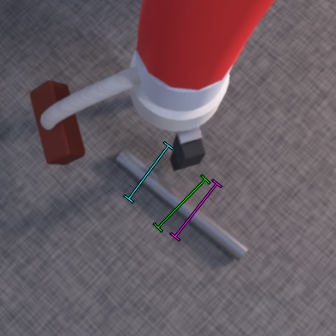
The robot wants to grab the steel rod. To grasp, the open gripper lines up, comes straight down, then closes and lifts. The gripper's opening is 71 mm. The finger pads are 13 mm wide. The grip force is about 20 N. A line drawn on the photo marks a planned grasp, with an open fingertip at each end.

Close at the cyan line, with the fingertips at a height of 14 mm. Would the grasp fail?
Yes
